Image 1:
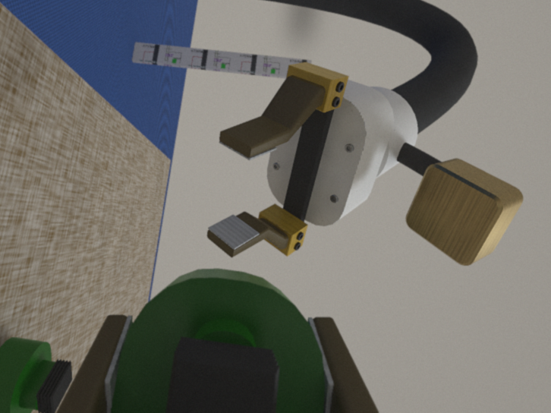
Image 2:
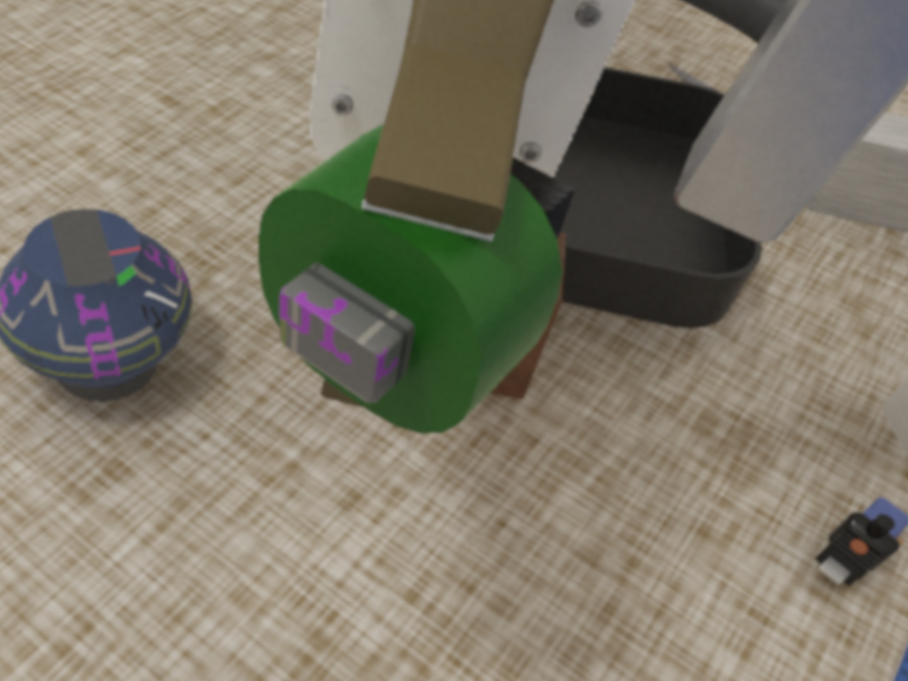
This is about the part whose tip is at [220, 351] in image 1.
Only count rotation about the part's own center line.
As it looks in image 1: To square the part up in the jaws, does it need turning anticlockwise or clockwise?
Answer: Anticlockwise
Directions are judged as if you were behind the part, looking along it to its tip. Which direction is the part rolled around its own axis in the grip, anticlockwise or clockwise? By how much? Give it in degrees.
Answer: Clockwise, 7 degrees
